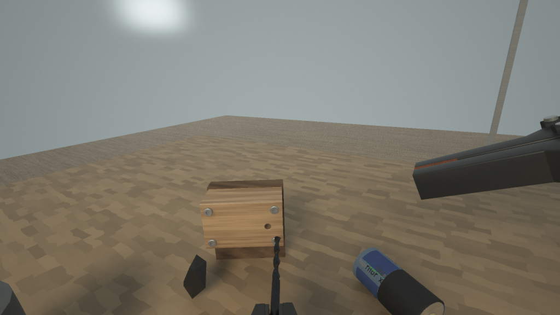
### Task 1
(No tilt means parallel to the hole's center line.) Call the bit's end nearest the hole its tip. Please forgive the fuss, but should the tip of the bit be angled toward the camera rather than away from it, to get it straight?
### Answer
No
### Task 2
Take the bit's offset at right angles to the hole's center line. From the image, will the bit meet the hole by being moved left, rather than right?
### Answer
Yes
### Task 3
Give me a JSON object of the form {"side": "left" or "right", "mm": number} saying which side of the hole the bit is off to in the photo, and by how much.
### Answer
{"side": "right", "mm": 6.8}
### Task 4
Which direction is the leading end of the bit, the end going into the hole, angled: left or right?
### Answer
right
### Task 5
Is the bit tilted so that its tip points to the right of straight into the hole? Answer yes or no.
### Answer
yes
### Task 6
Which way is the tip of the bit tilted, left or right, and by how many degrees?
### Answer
Right, 2 degrees
